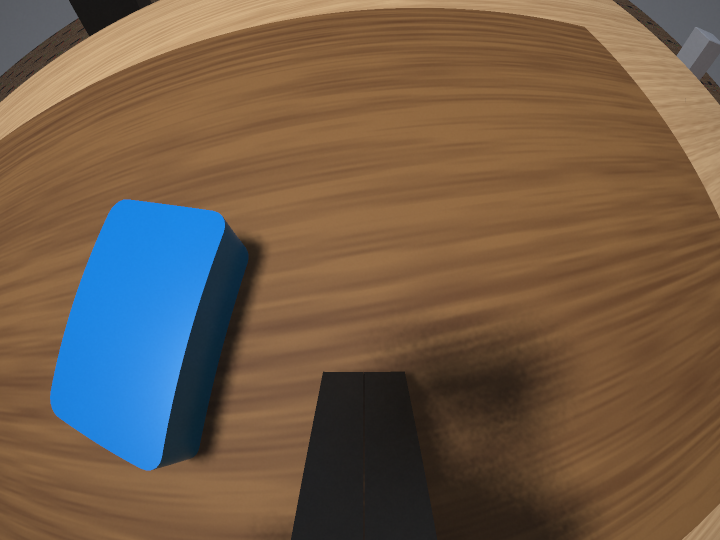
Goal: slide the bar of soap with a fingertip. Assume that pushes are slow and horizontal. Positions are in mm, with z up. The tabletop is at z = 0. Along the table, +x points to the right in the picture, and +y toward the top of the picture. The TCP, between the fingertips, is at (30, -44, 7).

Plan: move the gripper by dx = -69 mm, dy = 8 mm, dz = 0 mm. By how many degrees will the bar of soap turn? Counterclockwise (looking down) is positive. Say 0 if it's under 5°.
-10

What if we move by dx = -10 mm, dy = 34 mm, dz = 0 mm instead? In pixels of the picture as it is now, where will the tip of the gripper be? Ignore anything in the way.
(333, 284)
